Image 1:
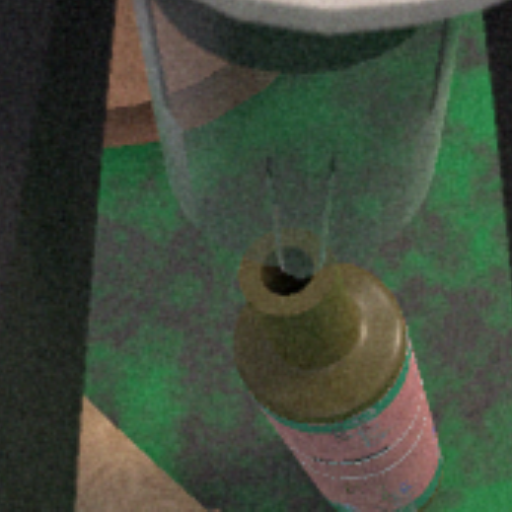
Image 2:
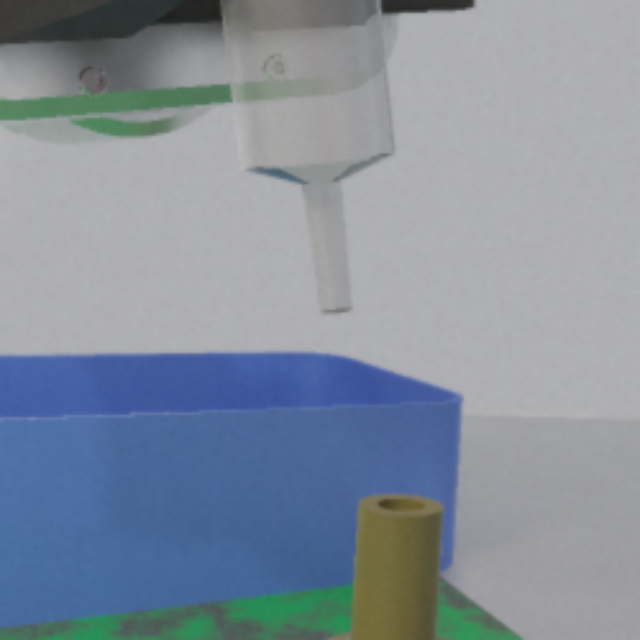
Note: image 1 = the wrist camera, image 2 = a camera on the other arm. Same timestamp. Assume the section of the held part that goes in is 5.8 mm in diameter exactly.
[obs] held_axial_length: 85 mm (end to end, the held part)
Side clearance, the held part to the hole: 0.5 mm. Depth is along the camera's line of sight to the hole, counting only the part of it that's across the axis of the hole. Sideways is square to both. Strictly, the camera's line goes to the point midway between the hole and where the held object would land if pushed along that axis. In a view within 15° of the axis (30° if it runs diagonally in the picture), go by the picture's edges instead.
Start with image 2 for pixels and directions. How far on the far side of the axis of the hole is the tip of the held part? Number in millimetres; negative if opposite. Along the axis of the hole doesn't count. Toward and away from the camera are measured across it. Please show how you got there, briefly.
Image 2: tip at (336, 311), hole at (401, 504)
Image 1: tip at (301, 256), hole at (286, 270)
Let g be the gap along the axis, d the offset away from image 2's camera, and s the offset to the right in image 2
s ≈ -10.9 mm
In image 2 it looks 27.5 mm out along the axis: 0.97 g + 0.25 d + 0.01 s = 27.5
In image 1 it looks 1.9 mm across the axis (right is positive): -0.75 d - 0.66 s = 1.9
Solving: g = 26.6 mm, d = 7.1 mm
Answer: +7.1

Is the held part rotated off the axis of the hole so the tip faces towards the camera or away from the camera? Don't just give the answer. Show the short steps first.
If it were straight, the held part would be seen about 85° from end-on
It's seen about 81° from end-on
Its top leans 85 - 81 = 4° towards the camera, so its tip points away from the camera
Answer: Away
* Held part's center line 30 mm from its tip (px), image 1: (299, 93)
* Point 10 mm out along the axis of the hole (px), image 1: (270, 235)
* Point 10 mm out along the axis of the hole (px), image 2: (405, 435)
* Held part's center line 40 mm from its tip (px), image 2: (304, 35)
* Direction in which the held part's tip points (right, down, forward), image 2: [0.10, 0.99, 0.14]
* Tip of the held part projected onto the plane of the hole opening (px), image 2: (326, 489)
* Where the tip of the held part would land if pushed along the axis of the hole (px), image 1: (341, 349)

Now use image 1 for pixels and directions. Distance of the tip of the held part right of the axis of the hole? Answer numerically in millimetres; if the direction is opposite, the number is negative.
+2.1

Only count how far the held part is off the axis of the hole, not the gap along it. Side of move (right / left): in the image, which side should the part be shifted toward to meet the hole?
Left
